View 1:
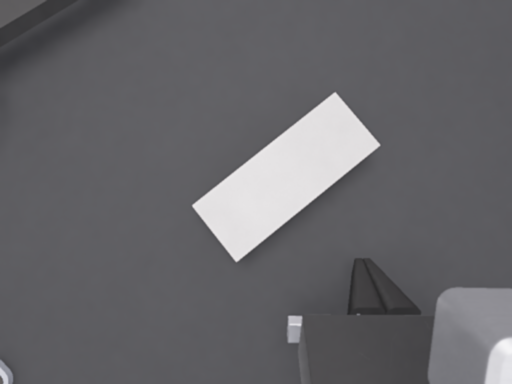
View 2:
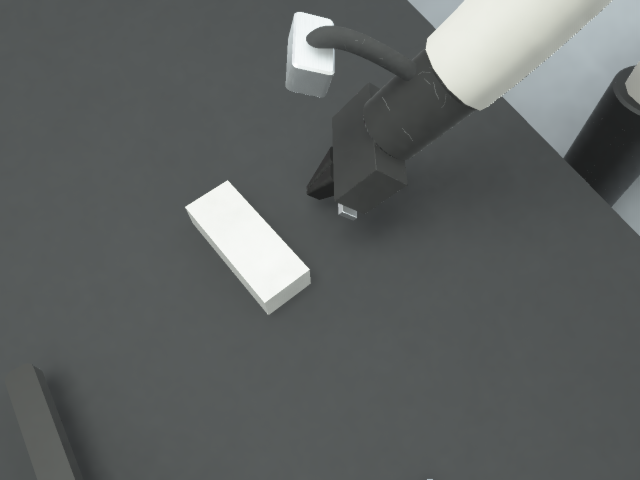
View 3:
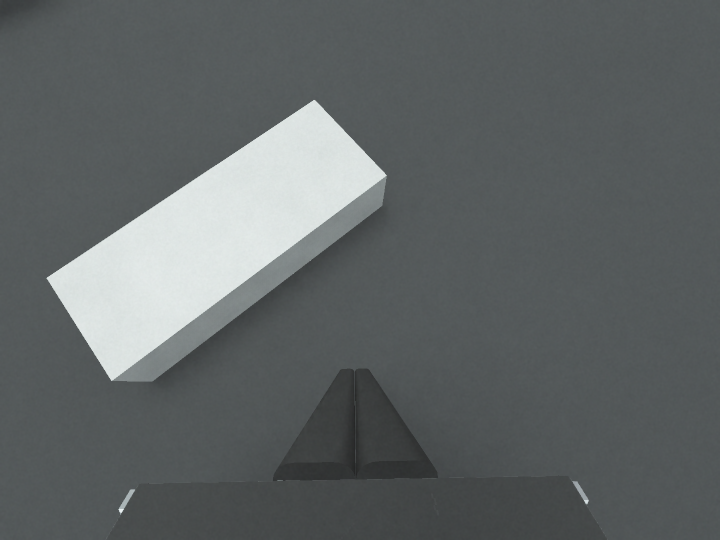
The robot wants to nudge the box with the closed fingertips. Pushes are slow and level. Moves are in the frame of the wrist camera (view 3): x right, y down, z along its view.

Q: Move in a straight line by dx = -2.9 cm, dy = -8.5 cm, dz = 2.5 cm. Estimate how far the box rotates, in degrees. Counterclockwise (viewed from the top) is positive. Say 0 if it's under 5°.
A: 29

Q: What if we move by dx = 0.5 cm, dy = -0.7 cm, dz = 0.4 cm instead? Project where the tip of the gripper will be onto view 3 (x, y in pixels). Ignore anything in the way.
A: (369, 363)
